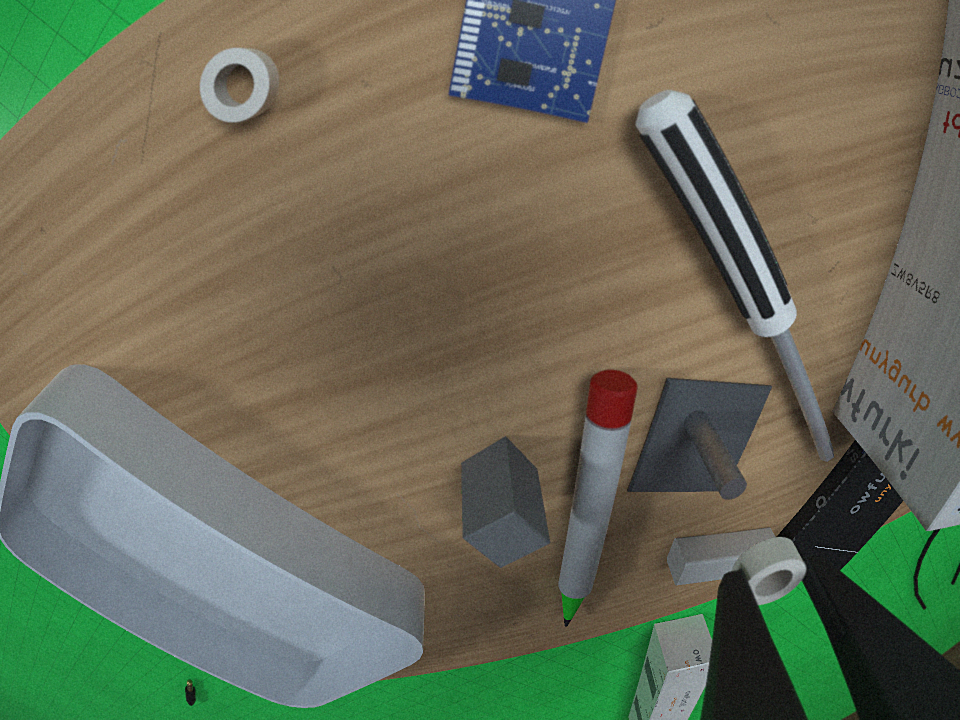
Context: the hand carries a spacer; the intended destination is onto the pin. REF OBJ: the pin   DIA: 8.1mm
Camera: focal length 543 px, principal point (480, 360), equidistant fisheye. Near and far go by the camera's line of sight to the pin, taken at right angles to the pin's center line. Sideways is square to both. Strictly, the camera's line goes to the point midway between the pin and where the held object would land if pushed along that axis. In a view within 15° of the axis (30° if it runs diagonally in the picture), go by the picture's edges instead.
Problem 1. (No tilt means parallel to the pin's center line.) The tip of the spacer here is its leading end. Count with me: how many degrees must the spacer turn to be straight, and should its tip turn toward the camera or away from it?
2 degrees, toward the camera.
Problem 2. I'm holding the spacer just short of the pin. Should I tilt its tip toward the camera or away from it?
Toward the camera.
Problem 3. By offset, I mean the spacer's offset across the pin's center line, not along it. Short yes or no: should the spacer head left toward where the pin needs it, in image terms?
No
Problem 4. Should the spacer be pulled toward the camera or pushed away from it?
pulled
